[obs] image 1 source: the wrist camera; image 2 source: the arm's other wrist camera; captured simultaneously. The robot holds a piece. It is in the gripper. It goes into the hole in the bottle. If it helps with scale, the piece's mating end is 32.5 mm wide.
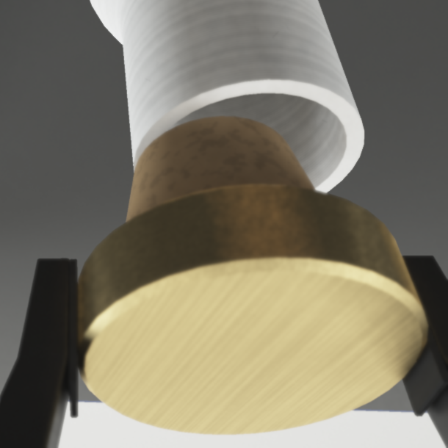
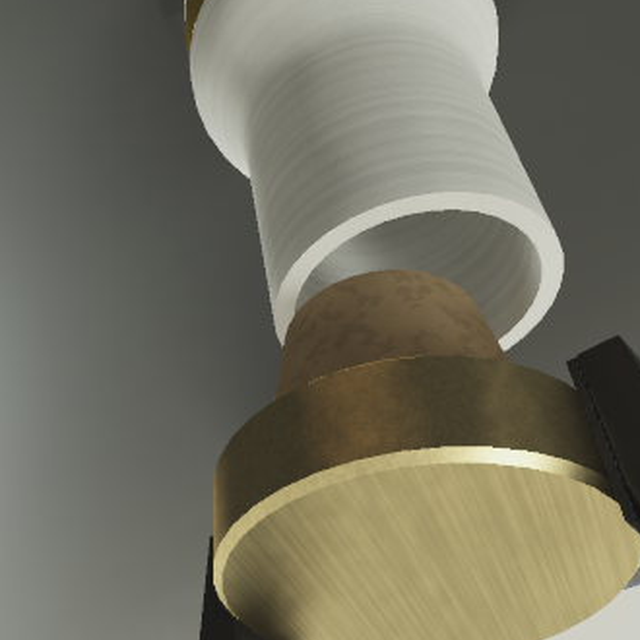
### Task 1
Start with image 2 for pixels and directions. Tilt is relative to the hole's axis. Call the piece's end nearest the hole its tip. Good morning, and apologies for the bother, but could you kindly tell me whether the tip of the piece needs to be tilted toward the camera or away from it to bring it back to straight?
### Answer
Toward

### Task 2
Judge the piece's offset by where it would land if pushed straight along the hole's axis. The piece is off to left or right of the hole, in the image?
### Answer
Left

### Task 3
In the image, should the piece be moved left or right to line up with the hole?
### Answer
Right

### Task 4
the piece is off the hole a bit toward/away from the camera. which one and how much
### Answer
away, 2.3 mm

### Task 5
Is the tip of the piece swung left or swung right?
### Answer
It's swung right.

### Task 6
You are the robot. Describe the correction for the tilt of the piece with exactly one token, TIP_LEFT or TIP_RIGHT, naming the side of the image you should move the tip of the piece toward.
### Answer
TIP_LEFT
